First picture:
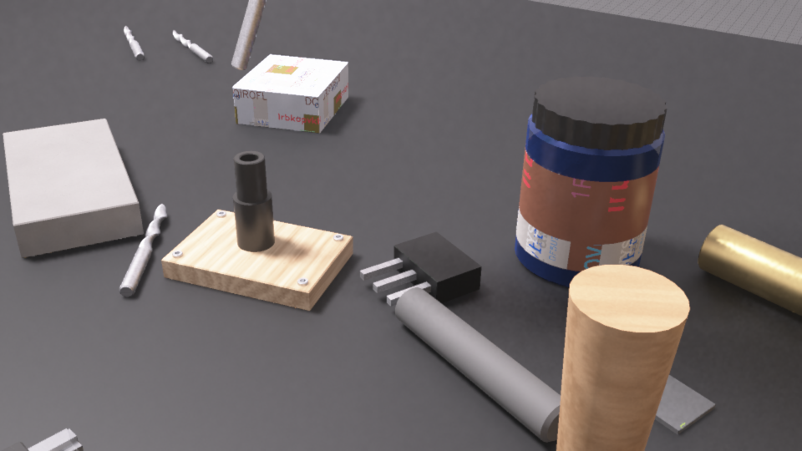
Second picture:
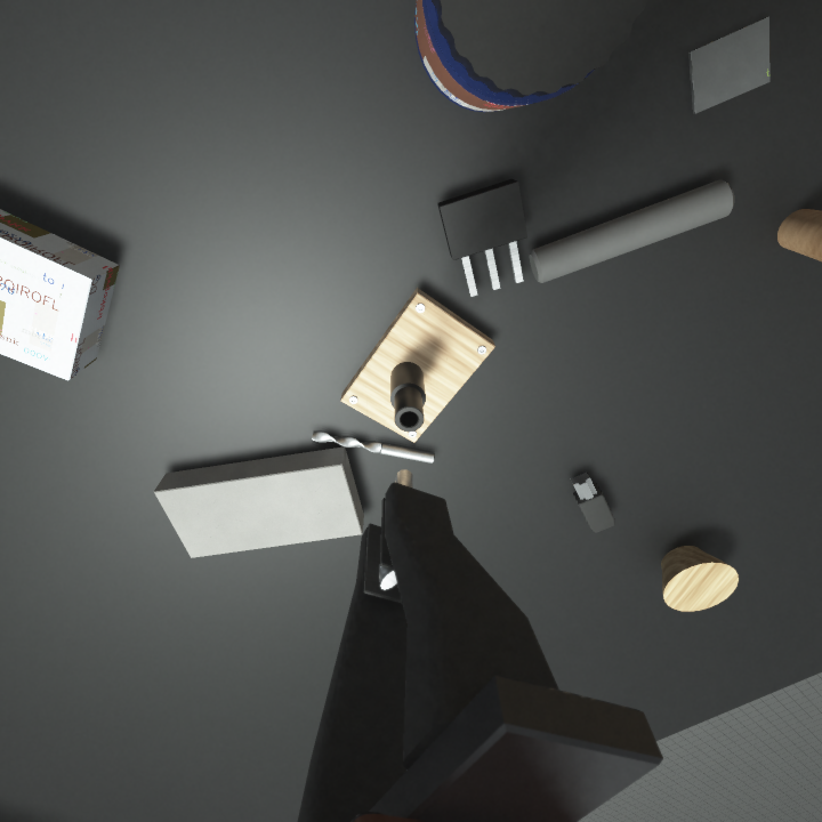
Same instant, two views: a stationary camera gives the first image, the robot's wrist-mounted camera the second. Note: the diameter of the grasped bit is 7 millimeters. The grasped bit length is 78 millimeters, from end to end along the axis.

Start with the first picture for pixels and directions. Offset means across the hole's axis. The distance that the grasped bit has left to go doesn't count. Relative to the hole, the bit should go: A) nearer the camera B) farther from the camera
A
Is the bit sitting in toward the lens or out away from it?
out
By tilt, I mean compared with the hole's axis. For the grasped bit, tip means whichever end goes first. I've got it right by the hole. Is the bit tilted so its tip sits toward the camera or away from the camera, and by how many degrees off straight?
Tip toward the camera, 5°
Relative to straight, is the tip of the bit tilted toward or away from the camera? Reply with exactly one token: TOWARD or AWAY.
TOWARD
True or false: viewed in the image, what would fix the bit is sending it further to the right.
True
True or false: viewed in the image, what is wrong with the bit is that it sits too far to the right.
False
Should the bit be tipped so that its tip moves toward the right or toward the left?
Its tip should move toward the right.
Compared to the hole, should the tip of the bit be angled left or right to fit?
Right.
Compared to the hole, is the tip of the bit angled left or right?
Left.
